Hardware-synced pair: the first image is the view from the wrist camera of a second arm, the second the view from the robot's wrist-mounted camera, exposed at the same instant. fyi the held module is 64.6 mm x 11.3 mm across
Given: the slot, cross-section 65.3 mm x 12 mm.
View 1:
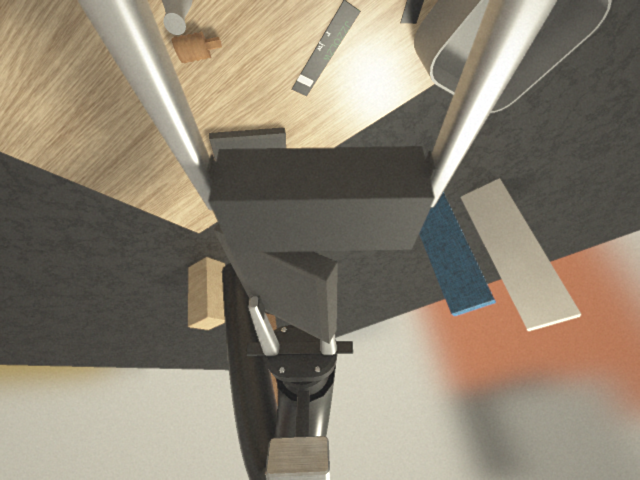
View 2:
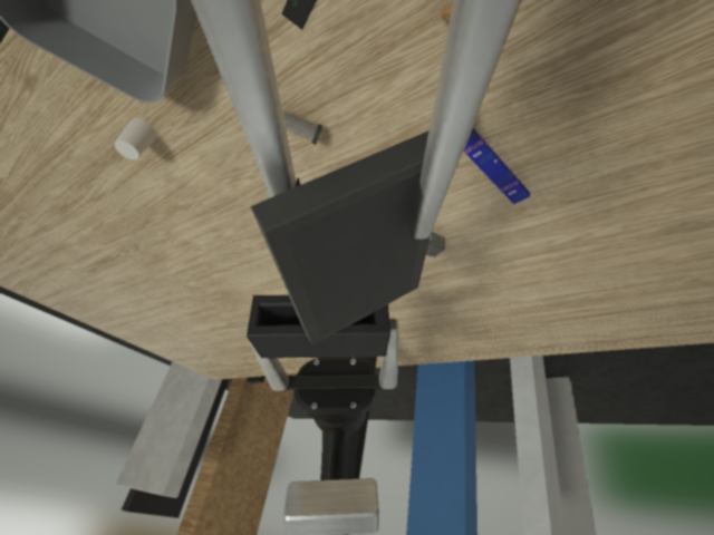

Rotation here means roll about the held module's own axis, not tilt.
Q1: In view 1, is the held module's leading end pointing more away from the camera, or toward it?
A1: toward

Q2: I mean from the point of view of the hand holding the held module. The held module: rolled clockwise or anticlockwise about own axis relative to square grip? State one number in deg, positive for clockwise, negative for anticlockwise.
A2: -29
